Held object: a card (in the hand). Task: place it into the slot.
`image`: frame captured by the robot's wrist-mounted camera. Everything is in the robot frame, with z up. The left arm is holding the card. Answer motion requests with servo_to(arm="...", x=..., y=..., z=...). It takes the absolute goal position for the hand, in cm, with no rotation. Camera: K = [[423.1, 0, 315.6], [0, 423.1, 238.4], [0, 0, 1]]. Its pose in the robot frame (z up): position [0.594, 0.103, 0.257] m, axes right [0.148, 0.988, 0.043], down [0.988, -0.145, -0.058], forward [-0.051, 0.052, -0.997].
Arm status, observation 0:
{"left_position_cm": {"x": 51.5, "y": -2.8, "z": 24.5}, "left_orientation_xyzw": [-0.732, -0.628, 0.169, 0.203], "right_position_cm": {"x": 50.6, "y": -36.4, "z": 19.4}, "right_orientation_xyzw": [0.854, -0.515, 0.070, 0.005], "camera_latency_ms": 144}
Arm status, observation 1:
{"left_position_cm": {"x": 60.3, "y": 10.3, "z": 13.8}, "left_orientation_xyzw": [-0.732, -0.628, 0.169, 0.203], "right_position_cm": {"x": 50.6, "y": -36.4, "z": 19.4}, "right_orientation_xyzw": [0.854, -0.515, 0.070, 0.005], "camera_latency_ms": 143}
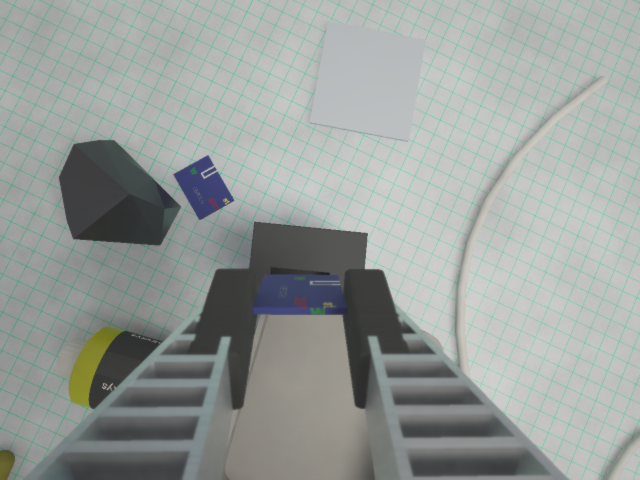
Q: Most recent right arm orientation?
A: [0.854, -0.515, 0.070, 0.005]
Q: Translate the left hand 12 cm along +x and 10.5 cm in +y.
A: servo_to(arm="left", x=72.3, y=20.8, z=13.8)
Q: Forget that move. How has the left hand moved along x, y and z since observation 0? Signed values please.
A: {"x": 8.8, "y": 13.1, "z": -10.7}
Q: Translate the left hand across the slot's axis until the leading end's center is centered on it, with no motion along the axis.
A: servo_to(arm="left", x=60.3, y=10.3, z=13.8)
